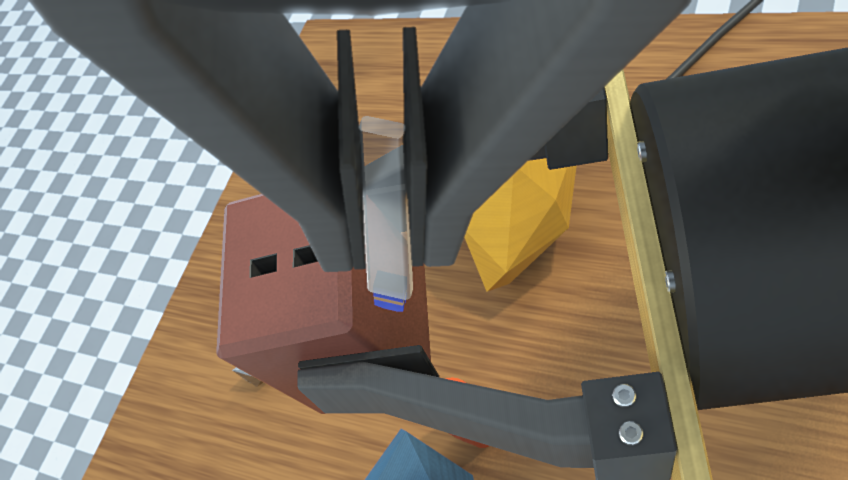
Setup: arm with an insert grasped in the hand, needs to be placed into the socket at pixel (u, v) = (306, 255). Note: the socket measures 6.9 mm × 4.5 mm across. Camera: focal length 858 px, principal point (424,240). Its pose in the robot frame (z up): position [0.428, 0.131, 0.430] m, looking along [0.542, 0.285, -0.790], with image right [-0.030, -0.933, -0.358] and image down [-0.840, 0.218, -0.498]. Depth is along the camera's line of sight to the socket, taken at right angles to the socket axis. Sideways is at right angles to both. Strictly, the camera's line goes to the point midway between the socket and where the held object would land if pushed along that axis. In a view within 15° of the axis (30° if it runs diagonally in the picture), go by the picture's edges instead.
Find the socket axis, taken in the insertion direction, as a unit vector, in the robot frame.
[0.09, -0.01, -1.00]
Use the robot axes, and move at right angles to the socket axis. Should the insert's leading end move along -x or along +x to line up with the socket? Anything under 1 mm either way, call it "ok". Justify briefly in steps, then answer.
Move down in the image ≈ 3.8 mm, along [-0.66, 0.75, -0.06]
Move farther from the camera ≈ 29.2 mm, along [0.75, 0.66, 0.06]
x: 3.8 × -0.66 + 29.2 × 0.75 = 19.4 mm
Answer: +x
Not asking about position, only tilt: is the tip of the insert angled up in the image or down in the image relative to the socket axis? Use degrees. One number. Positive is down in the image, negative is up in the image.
15
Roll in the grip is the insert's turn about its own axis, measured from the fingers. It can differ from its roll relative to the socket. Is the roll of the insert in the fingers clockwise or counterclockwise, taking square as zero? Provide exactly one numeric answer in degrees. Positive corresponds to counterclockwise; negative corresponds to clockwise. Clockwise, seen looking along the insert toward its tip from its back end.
-17
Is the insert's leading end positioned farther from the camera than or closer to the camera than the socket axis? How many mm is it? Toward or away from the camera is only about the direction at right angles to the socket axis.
29.2 mm closer
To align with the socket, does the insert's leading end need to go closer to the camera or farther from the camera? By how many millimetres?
29.2 mm farther
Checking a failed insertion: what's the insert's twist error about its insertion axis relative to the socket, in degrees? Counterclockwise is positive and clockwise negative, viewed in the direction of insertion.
-17°
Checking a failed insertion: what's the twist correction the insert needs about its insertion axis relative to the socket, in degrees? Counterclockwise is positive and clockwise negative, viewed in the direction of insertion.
17°
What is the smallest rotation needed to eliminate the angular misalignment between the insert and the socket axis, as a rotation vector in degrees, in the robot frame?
[-22, 1, -2]
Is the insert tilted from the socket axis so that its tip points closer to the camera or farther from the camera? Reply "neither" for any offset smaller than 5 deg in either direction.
Farther
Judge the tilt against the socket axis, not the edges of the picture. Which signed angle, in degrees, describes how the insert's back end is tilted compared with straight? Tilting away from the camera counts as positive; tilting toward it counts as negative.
-16°
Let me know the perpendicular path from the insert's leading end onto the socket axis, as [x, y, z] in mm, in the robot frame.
[19.4, 22.2, 1.6]
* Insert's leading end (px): (391,306)
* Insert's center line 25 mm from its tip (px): (388,254)
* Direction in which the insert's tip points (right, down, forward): [-0.01, 0.45, 0.89]
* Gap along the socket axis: 3.9 mm
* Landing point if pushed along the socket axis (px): (398,312)
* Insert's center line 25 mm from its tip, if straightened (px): (339,258)
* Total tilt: 22 deg
